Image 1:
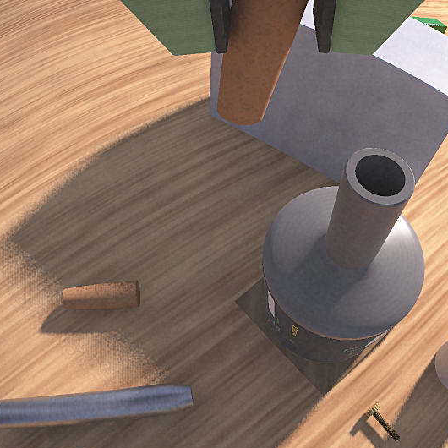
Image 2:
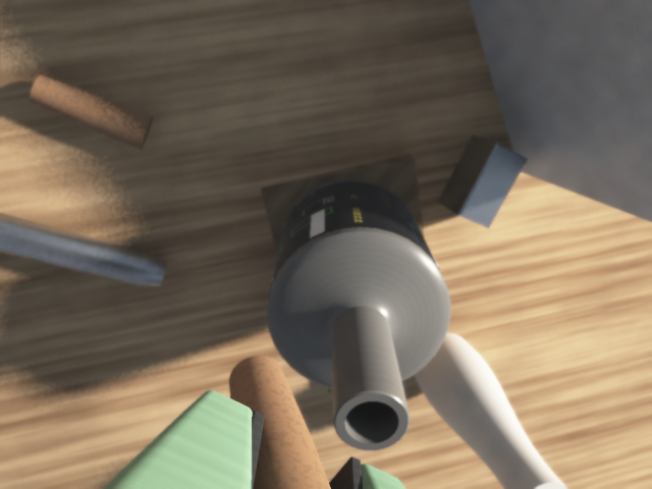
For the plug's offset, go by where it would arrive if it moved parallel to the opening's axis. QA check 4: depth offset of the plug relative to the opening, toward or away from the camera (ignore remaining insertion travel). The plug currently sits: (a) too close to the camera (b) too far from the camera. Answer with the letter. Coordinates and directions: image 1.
b
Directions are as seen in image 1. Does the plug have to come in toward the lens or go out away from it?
in
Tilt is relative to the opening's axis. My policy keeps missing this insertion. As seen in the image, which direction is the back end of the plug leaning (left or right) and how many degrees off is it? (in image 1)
Right, 12.6 degrees
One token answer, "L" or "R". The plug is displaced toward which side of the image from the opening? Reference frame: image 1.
L
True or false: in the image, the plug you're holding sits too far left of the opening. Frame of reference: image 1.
True
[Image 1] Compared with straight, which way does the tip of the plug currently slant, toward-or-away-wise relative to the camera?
Toward the camera
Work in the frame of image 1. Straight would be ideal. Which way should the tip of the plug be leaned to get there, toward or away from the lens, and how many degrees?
Away from the lens, 9.9°
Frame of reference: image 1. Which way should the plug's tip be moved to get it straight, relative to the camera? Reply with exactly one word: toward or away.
away
